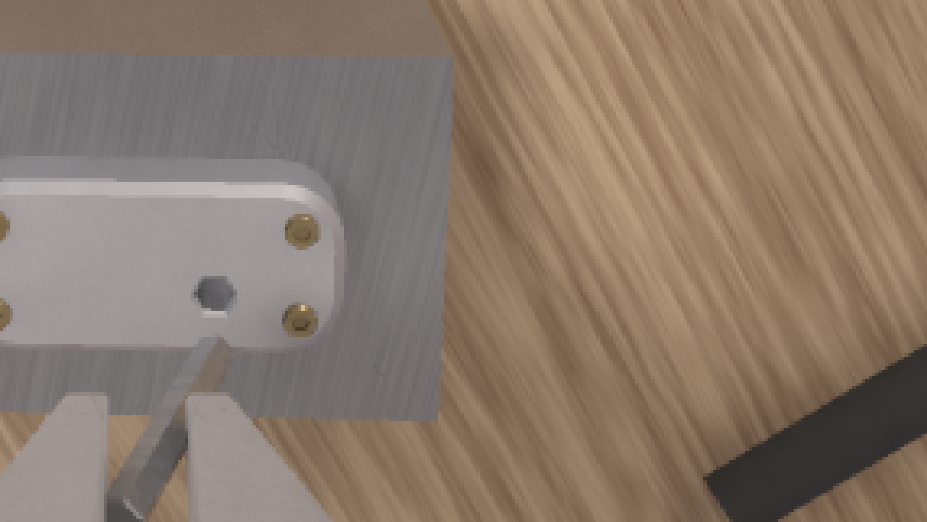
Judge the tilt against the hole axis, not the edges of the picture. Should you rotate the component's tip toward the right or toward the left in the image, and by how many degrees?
Toward the left, 15°
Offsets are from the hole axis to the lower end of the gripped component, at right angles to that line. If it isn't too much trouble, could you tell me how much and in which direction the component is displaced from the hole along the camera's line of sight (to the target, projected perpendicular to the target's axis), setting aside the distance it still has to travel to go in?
4.1 mm toward the camera
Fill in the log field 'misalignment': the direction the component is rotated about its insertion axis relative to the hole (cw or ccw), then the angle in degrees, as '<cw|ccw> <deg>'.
ccw 16
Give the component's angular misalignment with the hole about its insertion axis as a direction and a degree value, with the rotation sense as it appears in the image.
anticlockwise 16 deg
